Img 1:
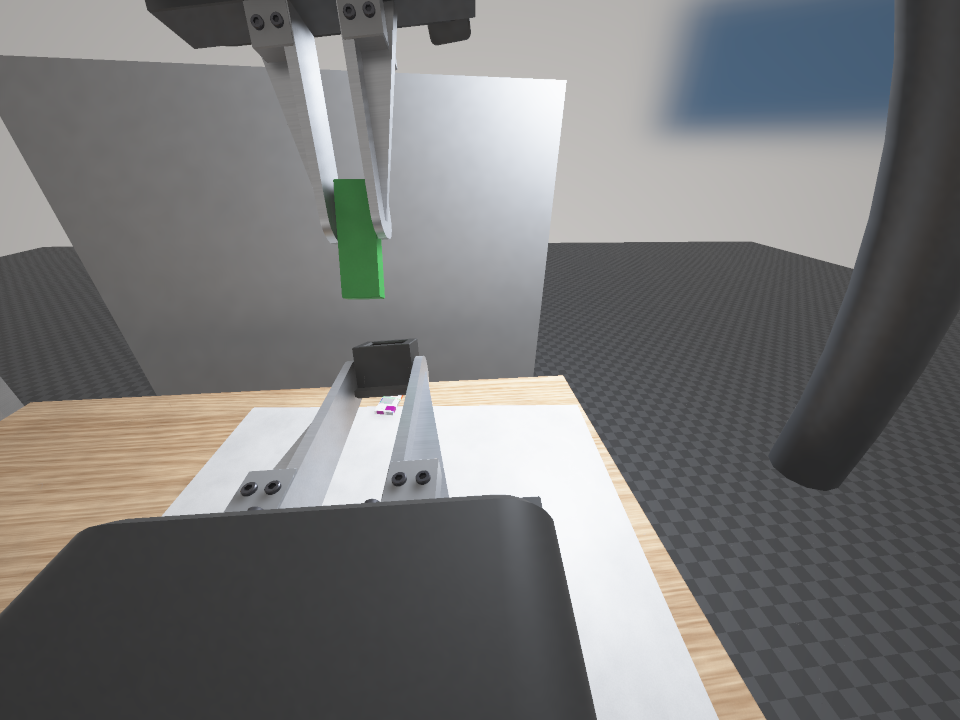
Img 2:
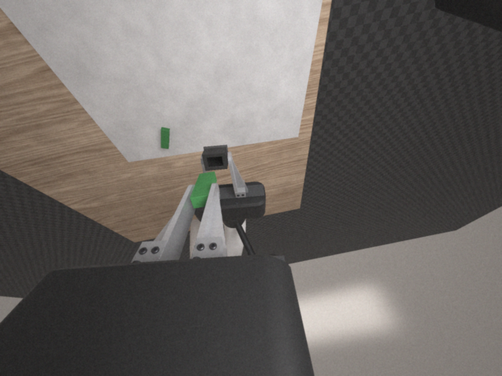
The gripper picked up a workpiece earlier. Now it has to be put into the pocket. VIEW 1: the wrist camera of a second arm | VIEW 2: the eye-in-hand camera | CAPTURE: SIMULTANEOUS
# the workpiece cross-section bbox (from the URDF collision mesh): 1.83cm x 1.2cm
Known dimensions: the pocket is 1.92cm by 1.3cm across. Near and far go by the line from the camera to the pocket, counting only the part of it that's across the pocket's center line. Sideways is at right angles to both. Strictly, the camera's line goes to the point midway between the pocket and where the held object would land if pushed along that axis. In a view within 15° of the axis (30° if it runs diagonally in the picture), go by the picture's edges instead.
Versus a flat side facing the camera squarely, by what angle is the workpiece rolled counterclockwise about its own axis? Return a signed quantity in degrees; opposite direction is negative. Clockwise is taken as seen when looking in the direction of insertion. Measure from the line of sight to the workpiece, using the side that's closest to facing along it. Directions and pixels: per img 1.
-14
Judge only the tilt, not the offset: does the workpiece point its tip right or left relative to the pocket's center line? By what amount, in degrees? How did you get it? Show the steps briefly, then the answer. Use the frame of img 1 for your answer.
Tip at (364, 298)
50 mm back along its center line: (357, 195)
If it were straight, that would be at (350, 193)
The difference has a component of 6.6 px right
At about 2.17 px/mm, that's 6.6 / 2.17 = 3.0 mm
Its back end leans asin(3.0 / 50) = 3° that way, so its tip points left
Final answer: Left, 3°
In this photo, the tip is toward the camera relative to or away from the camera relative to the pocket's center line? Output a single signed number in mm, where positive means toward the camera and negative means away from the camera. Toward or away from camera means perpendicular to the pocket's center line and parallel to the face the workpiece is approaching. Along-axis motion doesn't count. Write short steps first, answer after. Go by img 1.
Img 1: tip at (364, 298), pocket at (386, 342)
Img 2: tip at (208, 176), pocket at (214, 162)
Let g be the gap along the axis, d the offset away from img 1's camera, and s the offset to the right in img 1
s ≈ -8.3 mm
In img 1 it looks 23.3 mm out along the axis: 0.99 g + 0.11 d = 23.3
In img 2 it looks 19.1 mm out along the axis: 0.44 g - 0.68 d - 0.59 s = 19.1
Solving: g = 24.1 mm, d = -5.3 mm
Final answer: +5.3
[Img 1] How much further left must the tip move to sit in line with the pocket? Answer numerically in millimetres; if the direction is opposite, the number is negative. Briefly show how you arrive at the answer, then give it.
Tip at (364, 298), pocket at (386, 342)
Gap along the axis ≈ 24.1 mm
Pushed straight in, it lands at (370, 345)
Its miss has a component of 16.3 px left
Scale that way ≈ 1.96 px/mm
Offset = 16.3 / 1.96 = 8.3 mm
Final answer: -8.3
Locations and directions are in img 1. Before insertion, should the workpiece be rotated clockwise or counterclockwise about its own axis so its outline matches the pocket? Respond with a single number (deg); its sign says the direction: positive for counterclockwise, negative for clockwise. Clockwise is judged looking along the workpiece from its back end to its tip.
-4
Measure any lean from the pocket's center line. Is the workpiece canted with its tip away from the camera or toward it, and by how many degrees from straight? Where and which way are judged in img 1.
Tip toward the camera, 3°
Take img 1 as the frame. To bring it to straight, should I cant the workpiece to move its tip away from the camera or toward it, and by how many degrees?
Tip away from the camera, 3°
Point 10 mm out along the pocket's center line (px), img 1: (384, 324)
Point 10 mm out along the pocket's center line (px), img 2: (213, 165)
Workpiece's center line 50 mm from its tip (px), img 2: (202, 198)
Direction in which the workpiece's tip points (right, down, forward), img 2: [-0.09, -0.48, 0.87]
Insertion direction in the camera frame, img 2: [-0.05, -0.54, 0.84]
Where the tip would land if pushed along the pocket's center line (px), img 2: (211, 167)
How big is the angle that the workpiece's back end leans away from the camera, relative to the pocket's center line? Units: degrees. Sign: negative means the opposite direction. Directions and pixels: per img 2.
-5
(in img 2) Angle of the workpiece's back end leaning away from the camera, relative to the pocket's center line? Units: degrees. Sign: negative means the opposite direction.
-5
